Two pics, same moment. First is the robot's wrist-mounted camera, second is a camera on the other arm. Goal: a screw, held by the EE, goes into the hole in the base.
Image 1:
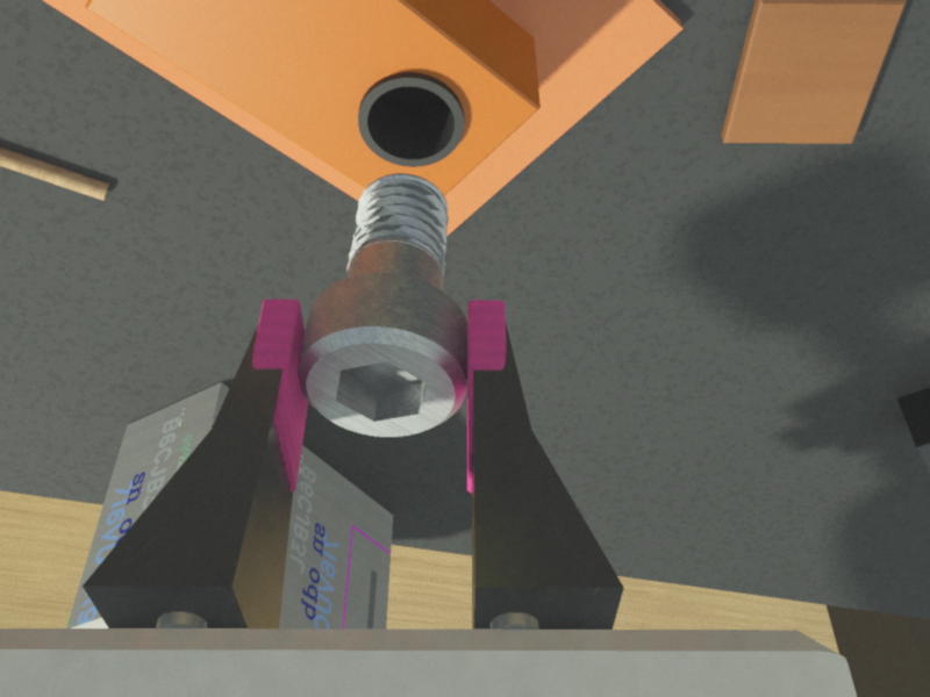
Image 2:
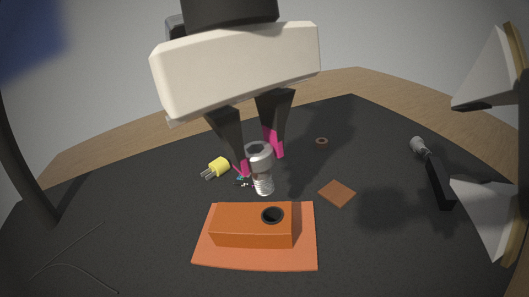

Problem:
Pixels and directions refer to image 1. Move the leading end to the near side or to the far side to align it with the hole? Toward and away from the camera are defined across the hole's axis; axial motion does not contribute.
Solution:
Far side
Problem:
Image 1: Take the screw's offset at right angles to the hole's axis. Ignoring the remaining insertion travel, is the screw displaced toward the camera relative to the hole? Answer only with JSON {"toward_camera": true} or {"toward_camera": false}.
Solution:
{"toward_camera": true}
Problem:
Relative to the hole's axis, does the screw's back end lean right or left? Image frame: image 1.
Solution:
Left
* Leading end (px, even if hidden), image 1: (404, 206)
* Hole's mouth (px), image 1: (411, 124)
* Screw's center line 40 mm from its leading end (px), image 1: (382, 383)
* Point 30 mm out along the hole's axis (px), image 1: (404, 223)
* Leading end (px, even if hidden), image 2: (265, 189)
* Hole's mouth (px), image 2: (272, 214)
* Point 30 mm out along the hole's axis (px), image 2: (267, 192)
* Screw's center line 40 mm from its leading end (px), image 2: (255, 150)
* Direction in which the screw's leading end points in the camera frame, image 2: [0.17, 0.82, 0.54]
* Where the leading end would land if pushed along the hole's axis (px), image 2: (269, 212)
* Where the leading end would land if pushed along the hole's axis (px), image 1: (411, 108)
